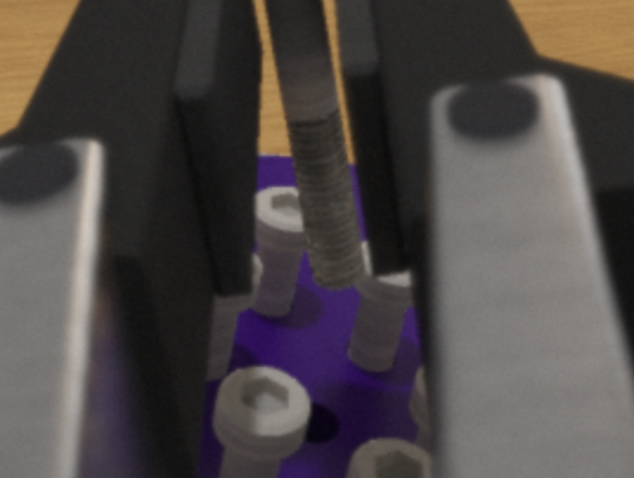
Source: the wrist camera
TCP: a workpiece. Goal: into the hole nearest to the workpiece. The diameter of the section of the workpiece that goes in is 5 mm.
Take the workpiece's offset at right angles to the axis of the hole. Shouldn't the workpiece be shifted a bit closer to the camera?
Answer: Yes
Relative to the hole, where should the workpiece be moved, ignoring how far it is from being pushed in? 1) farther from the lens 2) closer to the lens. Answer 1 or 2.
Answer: 2
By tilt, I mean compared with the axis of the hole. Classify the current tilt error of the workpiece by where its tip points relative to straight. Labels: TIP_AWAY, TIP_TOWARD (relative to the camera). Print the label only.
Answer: TIP_AWAY
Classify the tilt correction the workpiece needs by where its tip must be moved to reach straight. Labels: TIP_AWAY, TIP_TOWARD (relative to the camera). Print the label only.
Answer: TIP_TOWARD
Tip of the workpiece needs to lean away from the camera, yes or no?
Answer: No
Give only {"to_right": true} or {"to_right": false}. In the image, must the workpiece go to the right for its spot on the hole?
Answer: {"to_right": true}
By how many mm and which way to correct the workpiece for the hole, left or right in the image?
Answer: 0.7 mm right
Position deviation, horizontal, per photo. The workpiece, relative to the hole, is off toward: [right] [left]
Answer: Left
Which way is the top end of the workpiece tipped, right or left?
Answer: It's tipped left.
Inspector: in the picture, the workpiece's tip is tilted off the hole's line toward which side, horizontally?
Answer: Right
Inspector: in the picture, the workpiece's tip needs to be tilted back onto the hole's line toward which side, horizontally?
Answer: Left
